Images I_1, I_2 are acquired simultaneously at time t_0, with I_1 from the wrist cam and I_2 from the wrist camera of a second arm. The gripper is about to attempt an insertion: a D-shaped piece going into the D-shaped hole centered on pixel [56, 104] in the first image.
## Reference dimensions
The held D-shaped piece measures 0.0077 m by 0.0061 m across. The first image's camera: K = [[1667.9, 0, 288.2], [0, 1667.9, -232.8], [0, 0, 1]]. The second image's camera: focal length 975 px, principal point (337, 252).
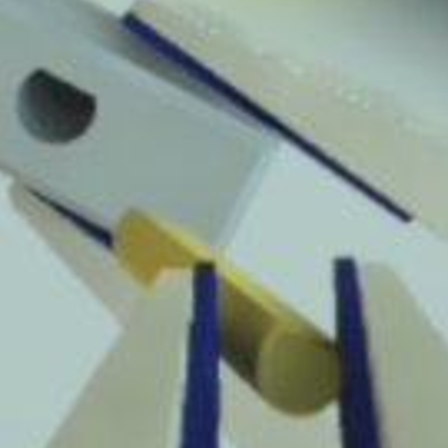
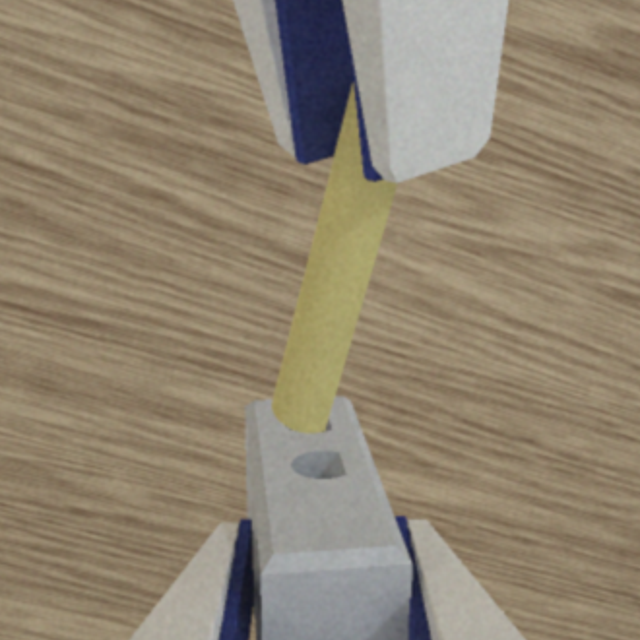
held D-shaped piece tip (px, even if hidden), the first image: (149, 237)
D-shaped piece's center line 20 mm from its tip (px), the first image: (212, 289)
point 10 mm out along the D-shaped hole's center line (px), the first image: (41, 122)
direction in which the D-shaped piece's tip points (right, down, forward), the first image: [-0.36, 0.03, 0.93]
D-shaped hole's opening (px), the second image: (323, 464)
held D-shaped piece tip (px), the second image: (303, 413)
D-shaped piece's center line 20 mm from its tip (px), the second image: (342, 271)
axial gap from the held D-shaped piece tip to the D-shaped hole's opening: 14 mm
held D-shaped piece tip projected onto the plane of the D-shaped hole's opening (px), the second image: (304, 521)
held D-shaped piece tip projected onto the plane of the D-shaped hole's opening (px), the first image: (161, 203)
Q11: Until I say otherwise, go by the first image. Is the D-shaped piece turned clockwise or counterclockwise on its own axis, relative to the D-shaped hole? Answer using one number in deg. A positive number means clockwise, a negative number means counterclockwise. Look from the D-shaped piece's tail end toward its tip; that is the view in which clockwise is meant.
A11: -1
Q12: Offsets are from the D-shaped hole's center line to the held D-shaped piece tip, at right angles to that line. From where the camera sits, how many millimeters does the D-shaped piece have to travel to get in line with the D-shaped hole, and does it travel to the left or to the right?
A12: 11 mm, to the left
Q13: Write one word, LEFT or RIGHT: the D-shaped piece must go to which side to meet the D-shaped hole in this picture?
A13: LEFT
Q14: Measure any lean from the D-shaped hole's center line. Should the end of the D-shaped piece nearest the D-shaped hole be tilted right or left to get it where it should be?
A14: right
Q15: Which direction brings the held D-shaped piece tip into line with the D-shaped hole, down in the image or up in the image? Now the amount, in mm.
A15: 11 mm up
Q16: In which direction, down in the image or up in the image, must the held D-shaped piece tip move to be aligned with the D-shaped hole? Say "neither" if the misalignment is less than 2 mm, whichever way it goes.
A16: up
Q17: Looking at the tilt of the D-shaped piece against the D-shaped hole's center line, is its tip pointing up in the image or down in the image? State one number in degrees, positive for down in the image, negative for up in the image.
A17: 1
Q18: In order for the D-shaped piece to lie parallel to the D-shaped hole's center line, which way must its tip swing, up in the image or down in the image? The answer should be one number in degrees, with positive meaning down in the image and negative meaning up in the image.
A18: -1
